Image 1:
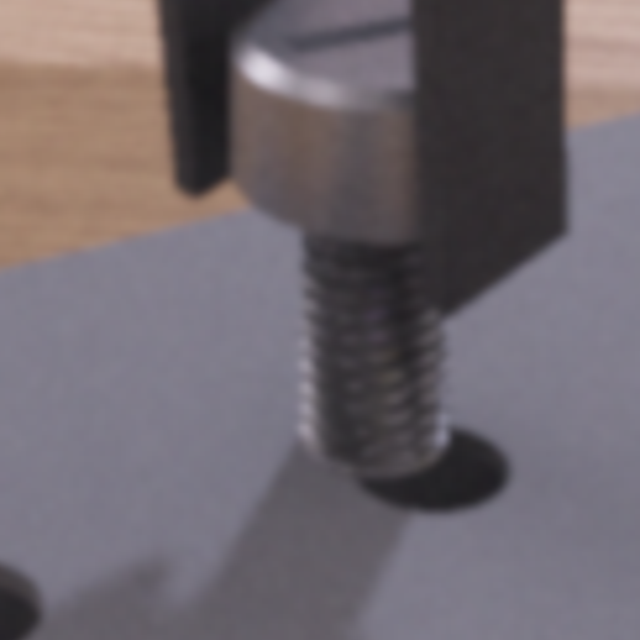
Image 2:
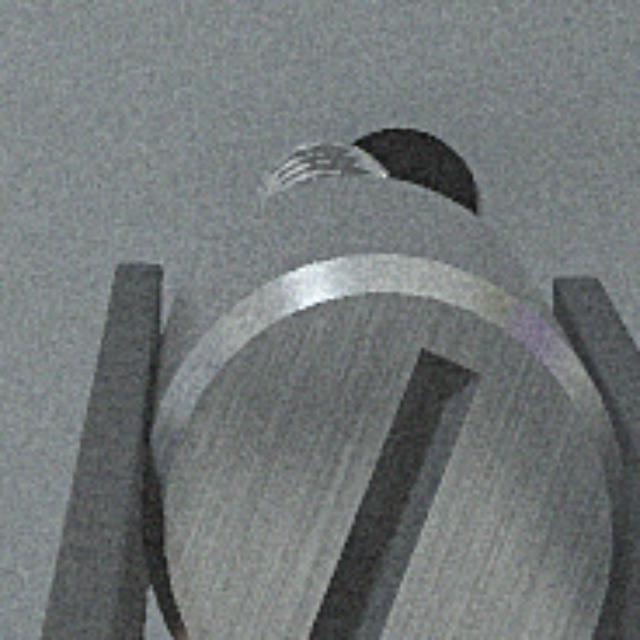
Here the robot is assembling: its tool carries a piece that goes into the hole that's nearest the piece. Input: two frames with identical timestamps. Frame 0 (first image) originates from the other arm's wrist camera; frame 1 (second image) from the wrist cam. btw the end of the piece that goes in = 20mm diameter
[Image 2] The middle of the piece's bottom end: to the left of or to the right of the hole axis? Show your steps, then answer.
Tip at [327, 215], hole at [400, 212]
Gap along the axis ≈ 0.2 mm
Pushed straight in, it lands at [327, 215]
Its miss has a component of 71.9 px to the left
Scale that way ≈ 7.77 px/mm
Offset = 71.9 / 7.77 = 9.3 mm
Answer: Left

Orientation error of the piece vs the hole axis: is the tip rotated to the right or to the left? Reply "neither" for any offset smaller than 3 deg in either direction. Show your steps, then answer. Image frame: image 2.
Tip at [327, 215]
50 mm back along its center line: [371, 445]
If it were straight, that would be at [371, 445]
The difference has a component of 0.0 px to the right
At about 11.77 px/mm, that's 0.0 / 11.77 = 0.0 mm
Its rear end leans asin(0.0 / 50) = 0° that way
Answer: neither
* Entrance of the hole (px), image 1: [431, 467]
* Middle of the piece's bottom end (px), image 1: [373, 440]
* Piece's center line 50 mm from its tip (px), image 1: [382, 104]
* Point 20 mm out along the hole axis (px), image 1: [436, 337]
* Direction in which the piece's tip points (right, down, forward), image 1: [0.01, 0.89, 0.45]
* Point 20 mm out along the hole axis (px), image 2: [425, 281]
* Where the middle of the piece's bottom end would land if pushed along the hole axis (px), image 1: [373, 441]
